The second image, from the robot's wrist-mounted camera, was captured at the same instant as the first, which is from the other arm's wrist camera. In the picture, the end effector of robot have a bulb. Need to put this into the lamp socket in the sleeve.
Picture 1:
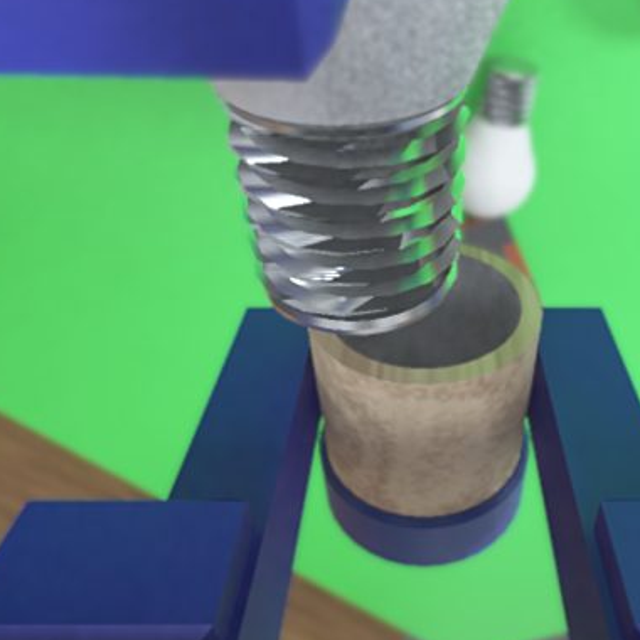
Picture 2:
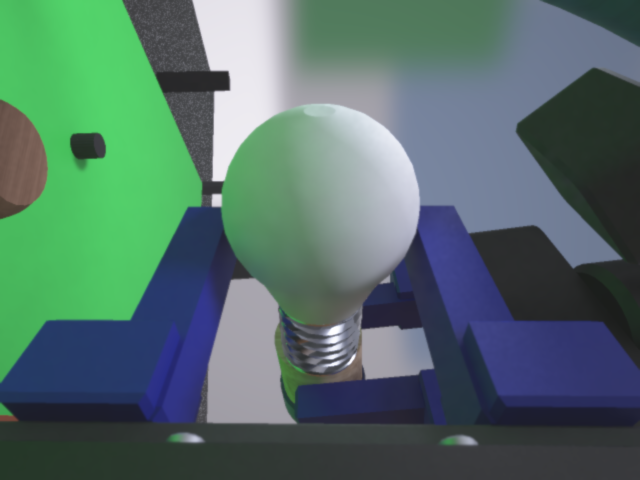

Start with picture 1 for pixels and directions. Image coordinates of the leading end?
(359, 271)

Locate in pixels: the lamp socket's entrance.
(424, 302)

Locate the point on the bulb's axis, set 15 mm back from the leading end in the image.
(351, 166)

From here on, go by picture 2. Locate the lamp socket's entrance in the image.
(317, 334)

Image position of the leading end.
(320, 344)

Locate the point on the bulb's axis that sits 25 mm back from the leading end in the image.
(320, 291)

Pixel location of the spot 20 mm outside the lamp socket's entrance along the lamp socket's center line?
(313, 296)

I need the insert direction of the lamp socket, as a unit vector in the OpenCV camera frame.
[0.08, 0.78, 0.62]

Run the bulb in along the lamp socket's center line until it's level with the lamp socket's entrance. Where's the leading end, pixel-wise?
(321, 354)

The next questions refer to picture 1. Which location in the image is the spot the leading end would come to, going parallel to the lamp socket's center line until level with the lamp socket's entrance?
(362, 306)

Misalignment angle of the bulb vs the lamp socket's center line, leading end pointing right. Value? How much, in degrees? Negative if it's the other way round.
-0.4

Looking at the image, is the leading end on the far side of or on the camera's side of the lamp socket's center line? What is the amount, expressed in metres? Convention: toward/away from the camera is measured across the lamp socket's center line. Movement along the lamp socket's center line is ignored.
0.0005 m to the camera's side

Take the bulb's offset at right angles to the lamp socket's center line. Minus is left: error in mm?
-8.4 mm

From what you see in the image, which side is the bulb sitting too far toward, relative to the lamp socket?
The left

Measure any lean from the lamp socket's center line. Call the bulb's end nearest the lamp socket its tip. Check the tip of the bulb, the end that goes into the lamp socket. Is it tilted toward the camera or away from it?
Away from it

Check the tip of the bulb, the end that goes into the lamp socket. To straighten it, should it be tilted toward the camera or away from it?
Toward the camera
